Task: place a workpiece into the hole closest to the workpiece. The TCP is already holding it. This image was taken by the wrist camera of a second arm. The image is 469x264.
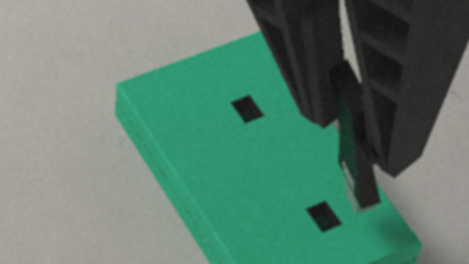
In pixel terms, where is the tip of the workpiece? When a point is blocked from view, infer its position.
(361, 201)

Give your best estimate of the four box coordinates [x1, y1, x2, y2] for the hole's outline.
[304, 200, 343, 233]

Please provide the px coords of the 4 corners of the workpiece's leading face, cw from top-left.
(346, 194), (365, 188), (376, 209), (356, 215)

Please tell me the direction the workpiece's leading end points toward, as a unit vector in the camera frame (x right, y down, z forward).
[0.18, 0.63, 0.76]

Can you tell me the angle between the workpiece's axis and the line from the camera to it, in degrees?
41°

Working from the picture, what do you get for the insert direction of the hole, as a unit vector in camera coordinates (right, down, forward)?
[-0.03, 0.57, 0.82]

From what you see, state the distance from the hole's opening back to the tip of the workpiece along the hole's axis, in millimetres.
4.3 mm

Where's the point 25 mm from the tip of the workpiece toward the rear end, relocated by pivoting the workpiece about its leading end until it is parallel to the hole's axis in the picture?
(387, 96)

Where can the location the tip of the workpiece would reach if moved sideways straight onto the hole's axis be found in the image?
(327, 200)

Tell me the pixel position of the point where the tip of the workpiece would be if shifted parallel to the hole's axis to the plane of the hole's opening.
(357, 217)

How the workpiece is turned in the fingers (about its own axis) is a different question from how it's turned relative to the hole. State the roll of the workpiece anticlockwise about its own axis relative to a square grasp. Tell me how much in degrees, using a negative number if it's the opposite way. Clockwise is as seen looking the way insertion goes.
-25

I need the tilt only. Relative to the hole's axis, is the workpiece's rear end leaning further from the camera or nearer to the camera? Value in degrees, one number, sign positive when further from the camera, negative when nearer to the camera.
1

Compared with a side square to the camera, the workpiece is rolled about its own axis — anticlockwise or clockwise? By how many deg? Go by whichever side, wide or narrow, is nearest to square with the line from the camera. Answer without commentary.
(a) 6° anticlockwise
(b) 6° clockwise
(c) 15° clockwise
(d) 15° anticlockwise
d

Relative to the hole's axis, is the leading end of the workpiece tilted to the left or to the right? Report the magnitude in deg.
Right, 13°

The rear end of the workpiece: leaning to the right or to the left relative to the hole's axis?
Left

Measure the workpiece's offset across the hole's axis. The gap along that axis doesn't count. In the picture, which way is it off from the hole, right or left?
right

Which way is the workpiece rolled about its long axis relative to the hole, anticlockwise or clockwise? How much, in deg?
Clockwise, 13°

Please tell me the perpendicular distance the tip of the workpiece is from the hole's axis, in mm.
5.3 mm
